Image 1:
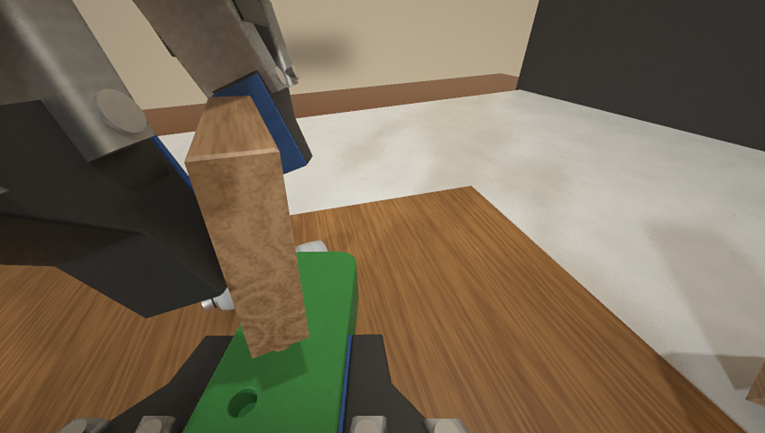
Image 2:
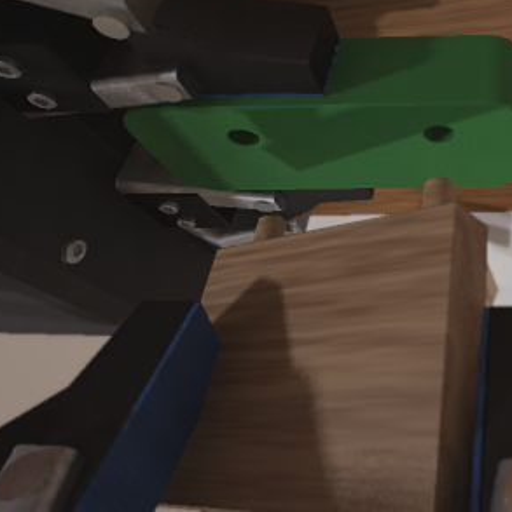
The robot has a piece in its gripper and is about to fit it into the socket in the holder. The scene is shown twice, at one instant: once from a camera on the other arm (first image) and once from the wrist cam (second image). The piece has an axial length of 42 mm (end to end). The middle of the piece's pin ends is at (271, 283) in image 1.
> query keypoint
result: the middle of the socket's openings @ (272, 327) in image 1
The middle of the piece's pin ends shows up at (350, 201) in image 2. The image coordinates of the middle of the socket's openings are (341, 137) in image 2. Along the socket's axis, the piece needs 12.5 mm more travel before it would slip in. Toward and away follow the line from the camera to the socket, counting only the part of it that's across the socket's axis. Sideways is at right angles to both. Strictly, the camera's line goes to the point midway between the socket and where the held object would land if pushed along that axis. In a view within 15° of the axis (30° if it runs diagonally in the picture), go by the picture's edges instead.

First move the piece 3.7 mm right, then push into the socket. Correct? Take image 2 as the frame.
Not yet. That move goes the wrong way. Swing the piece's tail end 3° toward the camera, pivoting on its leading end. Roll it 26° clockwise, as seen from its tail end. Shift the piece 3.7 mm left. Then push it straight in.
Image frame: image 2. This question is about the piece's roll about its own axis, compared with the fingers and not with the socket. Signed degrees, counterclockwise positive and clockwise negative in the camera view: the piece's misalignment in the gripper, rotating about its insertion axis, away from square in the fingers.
26°
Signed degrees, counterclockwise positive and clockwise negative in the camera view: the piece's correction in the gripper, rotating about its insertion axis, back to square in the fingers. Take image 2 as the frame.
-26°
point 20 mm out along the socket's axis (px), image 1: (254, 270)
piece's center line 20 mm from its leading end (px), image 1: (255, 217)
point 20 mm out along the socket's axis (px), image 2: (319, 241)
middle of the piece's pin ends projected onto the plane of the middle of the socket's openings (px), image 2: (361, 139)
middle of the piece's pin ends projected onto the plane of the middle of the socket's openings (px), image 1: (280, 317)
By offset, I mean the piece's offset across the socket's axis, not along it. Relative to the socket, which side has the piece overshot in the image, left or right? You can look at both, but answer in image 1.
Right
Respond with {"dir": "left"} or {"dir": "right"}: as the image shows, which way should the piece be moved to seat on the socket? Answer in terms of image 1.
{"dir": "left"}
